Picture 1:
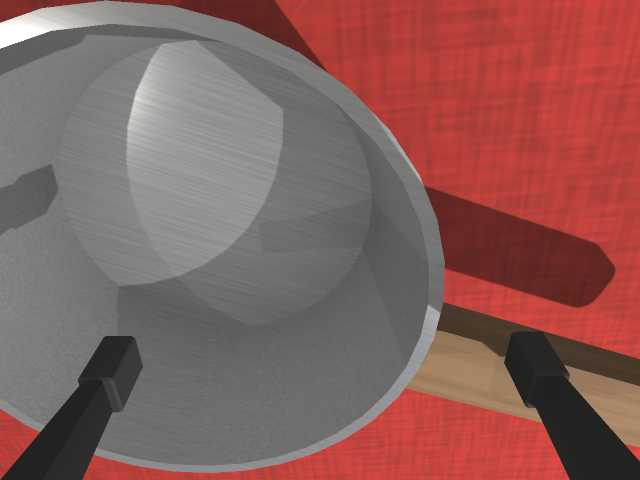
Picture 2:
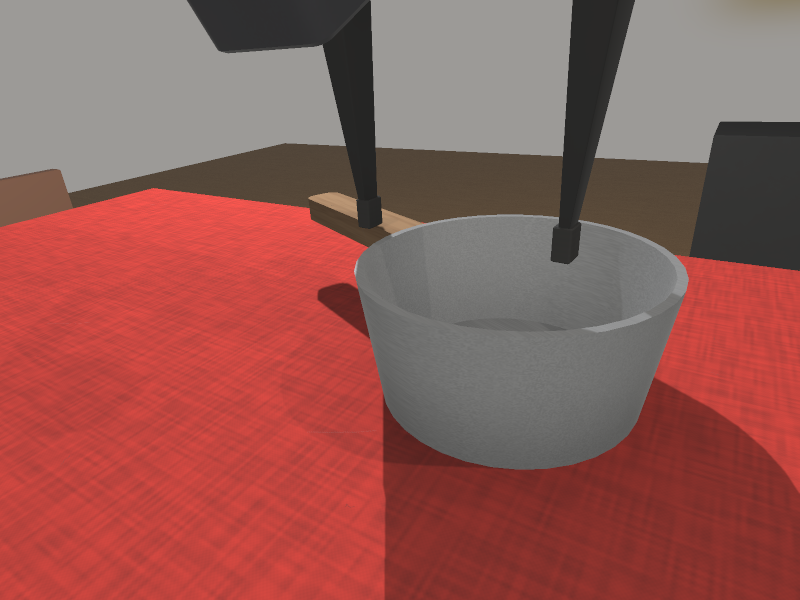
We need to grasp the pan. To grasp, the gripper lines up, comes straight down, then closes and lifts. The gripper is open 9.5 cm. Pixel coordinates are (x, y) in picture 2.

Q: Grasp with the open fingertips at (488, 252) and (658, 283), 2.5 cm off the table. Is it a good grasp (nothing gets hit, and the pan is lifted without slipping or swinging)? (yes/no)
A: no
